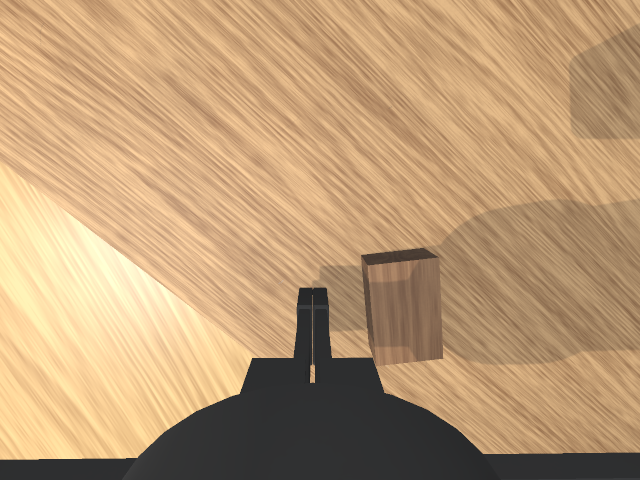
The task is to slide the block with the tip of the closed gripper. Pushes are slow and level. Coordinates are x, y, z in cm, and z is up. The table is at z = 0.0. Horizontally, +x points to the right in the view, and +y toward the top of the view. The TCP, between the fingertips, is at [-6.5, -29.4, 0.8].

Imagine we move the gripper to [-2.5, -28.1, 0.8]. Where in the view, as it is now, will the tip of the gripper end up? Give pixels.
[399, 285]

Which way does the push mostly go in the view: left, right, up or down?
right

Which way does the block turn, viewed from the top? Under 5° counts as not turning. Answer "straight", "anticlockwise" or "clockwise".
clockwise

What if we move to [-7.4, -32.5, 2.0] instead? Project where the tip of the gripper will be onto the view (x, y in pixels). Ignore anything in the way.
[290, 392]

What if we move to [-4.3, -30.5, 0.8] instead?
[358, 335]

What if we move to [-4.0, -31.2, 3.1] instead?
[373, 378]
